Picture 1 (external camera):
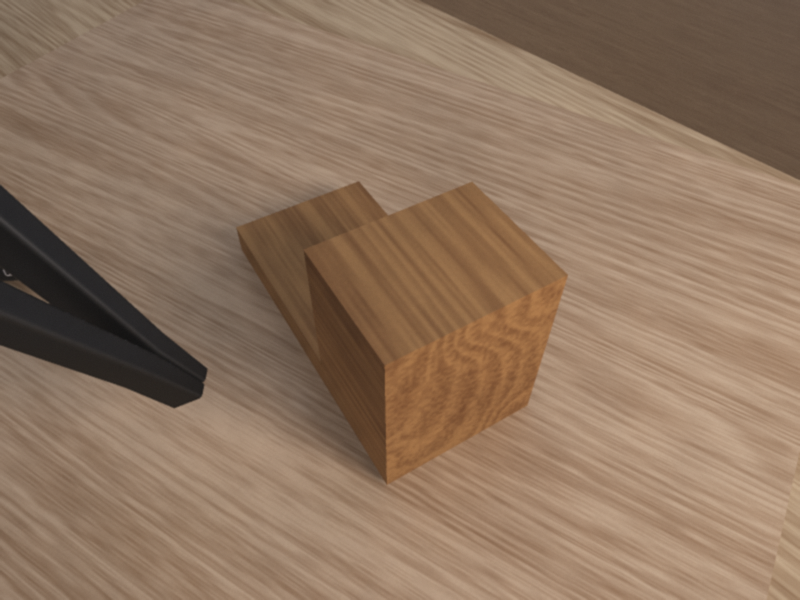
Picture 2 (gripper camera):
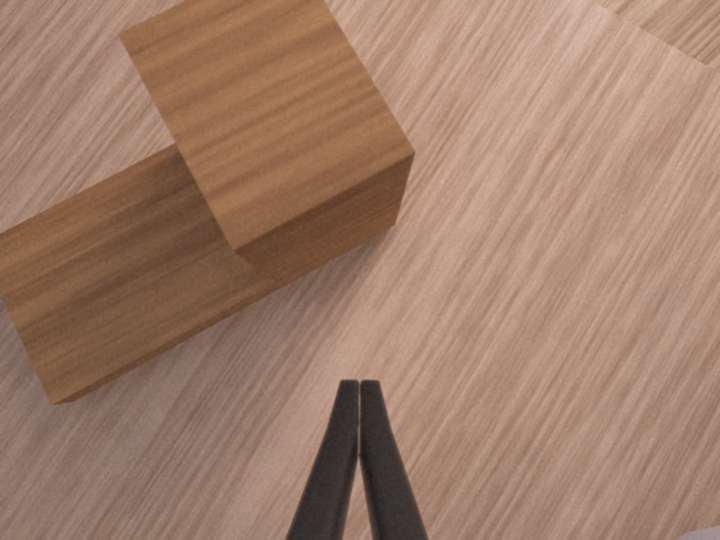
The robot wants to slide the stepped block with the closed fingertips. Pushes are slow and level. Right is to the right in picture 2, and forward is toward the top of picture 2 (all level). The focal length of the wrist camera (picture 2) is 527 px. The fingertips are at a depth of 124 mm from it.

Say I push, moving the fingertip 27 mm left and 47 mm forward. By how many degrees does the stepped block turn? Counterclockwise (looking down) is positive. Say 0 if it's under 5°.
0

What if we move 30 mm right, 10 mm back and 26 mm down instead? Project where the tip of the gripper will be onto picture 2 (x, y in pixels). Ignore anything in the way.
(467, 427)

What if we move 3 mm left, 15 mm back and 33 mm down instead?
(348, 441)
